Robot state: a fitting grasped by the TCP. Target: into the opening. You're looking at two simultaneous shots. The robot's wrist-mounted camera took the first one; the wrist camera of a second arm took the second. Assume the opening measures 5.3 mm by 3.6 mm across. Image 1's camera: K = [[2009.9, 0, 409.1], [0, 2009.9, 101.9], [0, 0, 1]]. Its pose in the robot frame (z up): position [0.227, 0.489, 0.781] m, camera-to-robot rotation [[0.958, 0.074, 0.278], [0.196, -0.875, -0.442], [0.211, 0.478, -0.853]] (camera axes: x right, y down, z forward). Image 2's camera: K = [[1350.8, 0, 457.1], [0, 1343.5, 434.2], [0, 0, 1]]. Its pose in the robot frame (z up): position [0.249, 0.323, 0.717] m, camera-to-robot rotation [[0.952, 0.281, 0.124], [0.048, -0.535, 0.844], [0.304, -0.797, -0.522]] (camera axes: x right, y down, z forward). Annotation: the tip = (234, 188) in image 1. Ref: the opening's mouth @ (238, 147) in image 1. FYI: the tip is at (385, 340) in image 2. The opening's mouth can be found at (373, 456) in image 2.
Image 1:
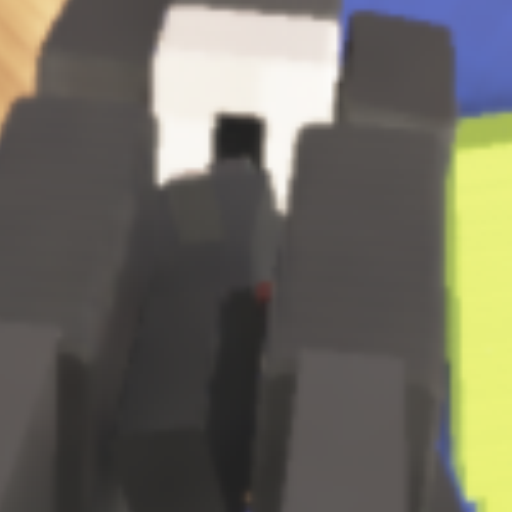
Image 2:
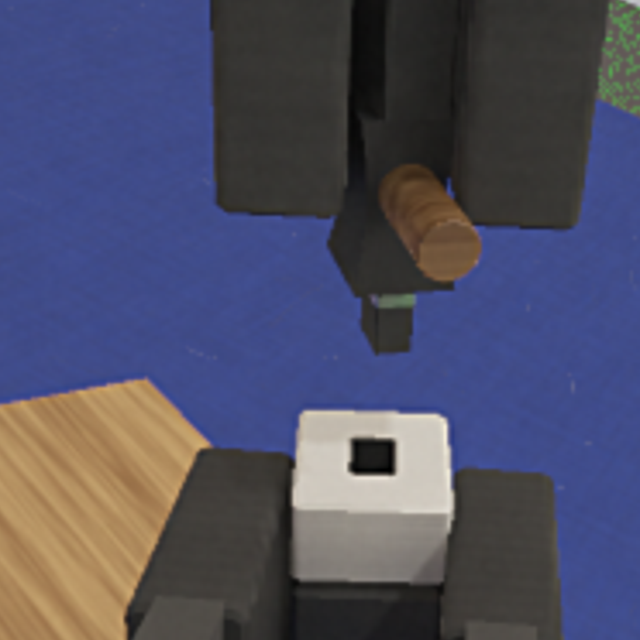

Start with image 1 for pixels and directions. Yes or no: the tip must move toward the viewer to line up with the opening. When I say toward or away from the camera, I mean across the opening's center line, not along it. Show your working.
Image 1: tip at (234, 188), opening at (238, 147)
Image 2: tip at (385, 340), opening at (373, 456)
Let g be the gap along the axis, d the offset away from image 1's camera, and s the offset to the right in image 1
s ≈ 0.3 mm
In image 1 it looks 2.8 mm out along the axis: 0.49 g + 0.87 d = 2.8
In image 2 it looks 9.6 mm out along the axis: 0.82 g - 0.56 d - 0.04 s = 9.6
Solving: g = 10.1 mm, d = -2.4 mm
Answer: No

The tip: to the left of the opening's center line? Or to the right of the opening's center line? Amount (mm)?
Right, 0.3 mm

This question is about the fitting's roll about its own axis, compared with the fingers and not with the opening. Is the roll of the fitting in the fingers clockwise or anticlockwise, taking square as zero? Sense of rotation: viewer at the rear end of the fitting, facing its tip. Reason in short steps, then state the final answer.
Across its tip, its midline runs from (212, 191) to (257, 185)
Square in the fingers, that would run from (212, 186) to (257, 190)
So it's rolled about 15° anticlockwise
Answer: Anticlockwise

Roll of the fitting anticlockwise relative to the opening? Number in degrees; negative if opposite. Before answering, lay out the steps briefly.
Across its tip, its midline runs from (212, 191) to (257, 185)
Matched to the opening, that would run from (212, 186) to (257, 190)
So it's rolled about 15° anticlockwise
Answer: 15
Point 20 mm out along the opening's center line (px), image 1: (210, 295)
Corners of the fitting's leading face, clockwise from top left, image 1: (205, 161), (249, 155), (263, 214), (219, 220)
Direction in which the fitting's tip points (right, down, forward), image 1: [0.02, -0.46, 0.89]
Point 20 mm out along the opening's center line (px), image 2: (384, 242)
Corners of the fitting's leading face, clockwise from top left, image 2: (359, 327), (395, 324), (411, 352), (374, 356)
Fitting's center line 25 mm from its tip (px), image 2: (401, 39)
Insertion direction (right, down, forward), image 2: [-0.08, 0.83, 0.55]
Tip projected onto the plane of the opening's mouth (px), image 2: (379, 440)
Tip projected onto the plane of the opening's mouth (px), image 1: (247, 119)

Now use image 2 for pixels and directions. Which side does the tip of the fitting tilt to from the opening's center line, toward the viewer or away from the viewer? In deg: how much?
0°

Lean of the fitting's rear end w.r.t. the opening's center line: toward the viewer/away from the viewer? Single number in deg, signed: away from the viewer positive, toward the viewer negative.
0
